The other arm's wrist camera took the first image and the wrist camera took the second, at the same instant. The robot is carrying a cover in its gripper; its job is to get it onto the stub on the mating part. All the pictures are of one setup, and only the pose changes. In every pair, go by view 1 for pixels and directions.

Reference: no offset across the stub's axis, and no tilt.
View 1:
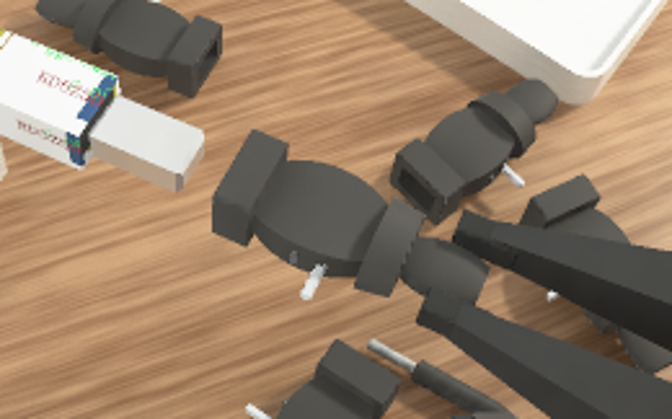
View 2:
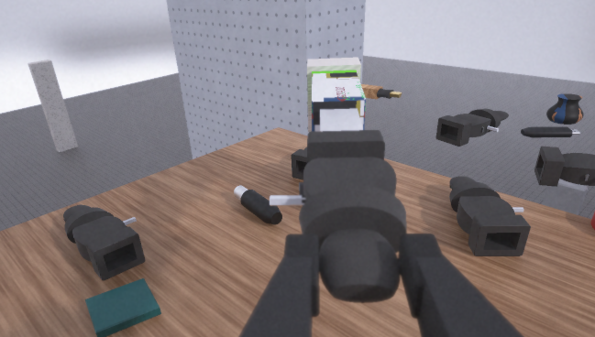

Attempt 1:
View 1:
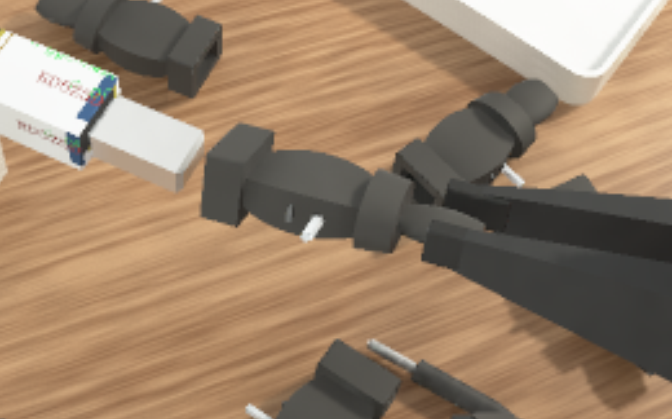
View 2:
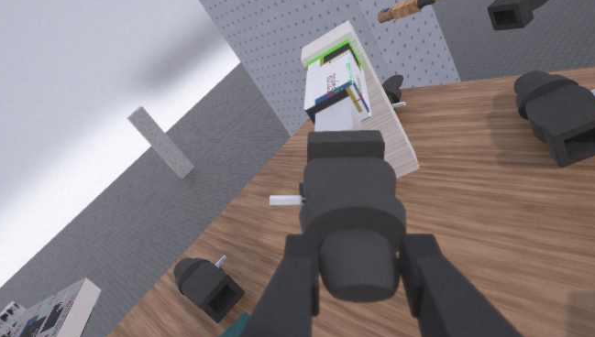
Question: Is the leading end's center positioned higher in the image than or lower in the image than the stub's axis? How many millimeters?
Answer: Higher, 1.6 mm
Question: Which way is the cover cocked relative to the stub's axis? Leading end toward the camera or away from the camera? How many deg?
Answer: Away, 3°
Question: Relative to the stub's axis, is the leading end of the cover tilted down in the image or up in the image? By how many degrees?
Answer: Down, 8°
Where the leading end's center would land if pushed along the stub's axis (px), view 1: (196, 158)

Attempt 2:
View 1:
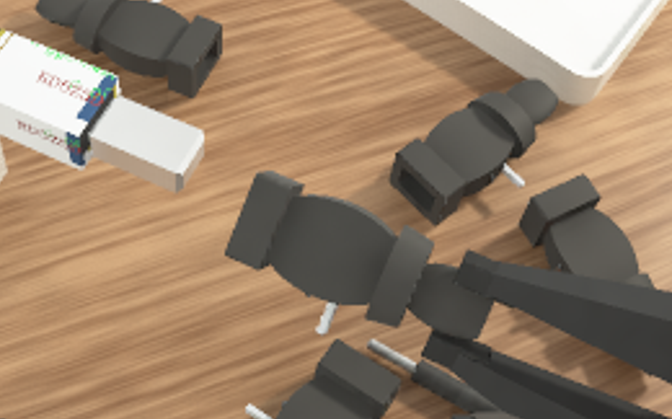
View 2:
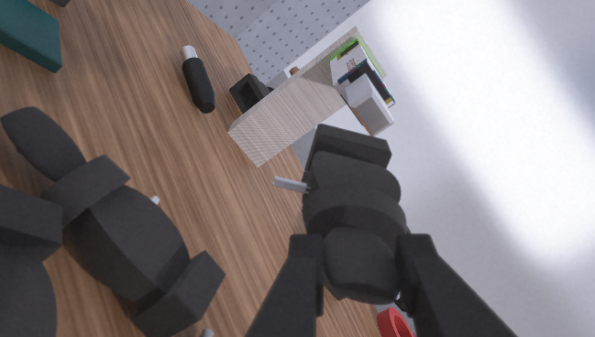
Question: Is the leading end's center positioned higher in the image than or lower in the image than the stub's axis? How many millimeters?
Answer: Lower, 6.2 mm
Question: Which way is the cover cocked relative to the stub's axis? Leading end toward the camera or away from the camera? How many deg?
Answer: 0°
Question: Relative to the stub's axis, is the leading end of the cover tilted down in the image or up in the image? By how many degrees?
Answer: 0°
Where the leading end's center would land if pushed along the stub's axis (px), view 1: (195, 189)

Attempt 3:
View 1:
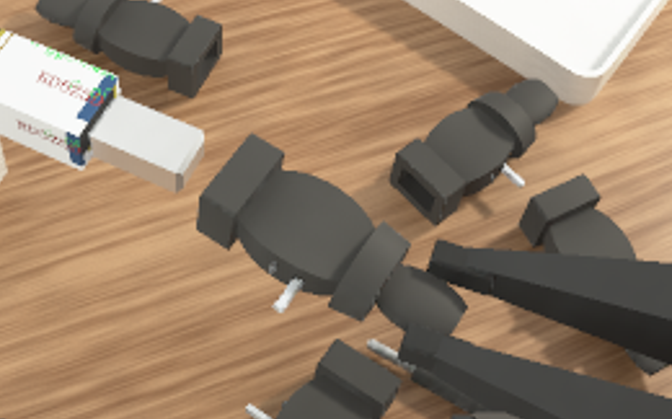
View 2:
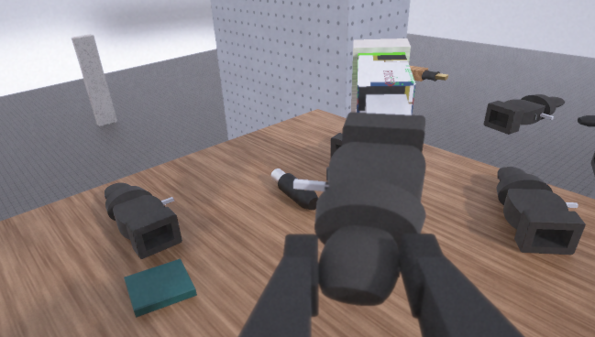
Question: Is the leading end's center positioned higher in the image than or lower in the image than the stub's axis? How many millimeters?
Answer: Lower, 1.2 mm
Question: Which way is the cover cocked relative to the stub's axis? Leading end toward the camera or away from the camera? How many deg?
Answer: Away, 1°
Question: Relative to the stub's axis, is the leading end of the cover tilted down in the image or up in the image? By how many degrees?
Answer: Up, 8°
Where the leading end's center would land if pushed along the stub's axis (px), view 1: (190, 167)

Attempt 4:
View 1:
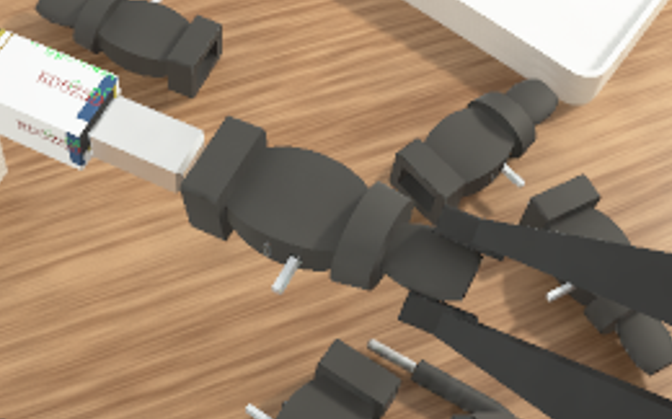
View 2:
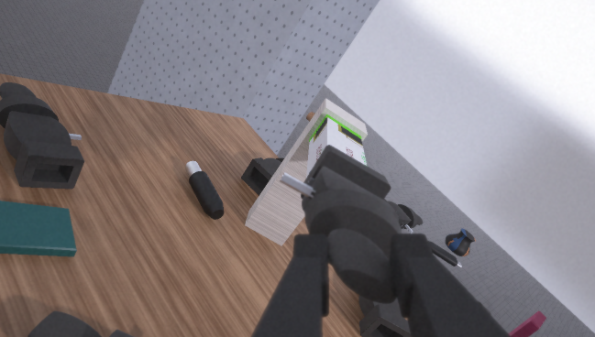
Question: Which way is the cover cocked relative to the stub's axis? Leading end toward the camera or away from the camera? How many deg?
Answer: Away, 9°
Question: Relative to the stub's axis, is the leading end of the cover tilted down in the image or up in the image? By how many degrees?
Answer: Down, 1°
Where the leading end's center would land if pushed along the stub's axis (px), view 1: (179, 158)

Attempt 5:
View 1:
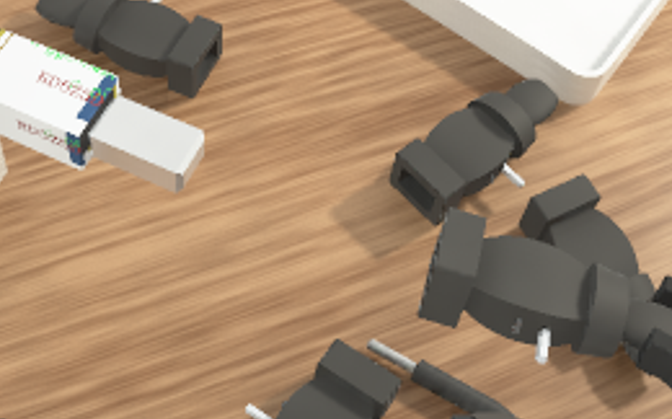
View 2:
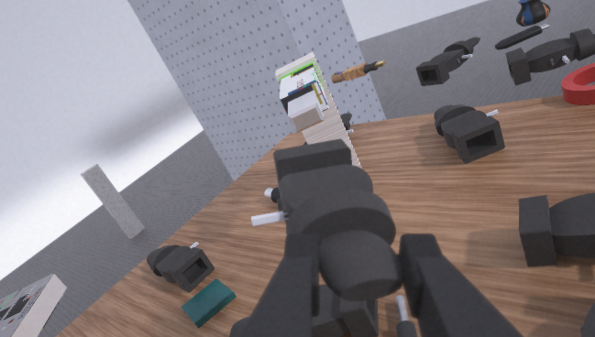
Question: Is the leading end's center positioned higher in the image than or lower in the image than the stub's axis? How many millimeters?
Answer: Higher, 1.4 mm
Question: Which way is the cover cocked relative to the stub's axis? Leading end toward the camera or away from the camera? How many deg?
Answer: Toward, 4°
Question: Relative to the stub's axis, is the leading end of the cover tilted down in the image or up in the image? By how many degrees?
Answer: Down, 7°
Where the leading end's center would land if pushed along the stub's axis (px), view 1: (194, 158)
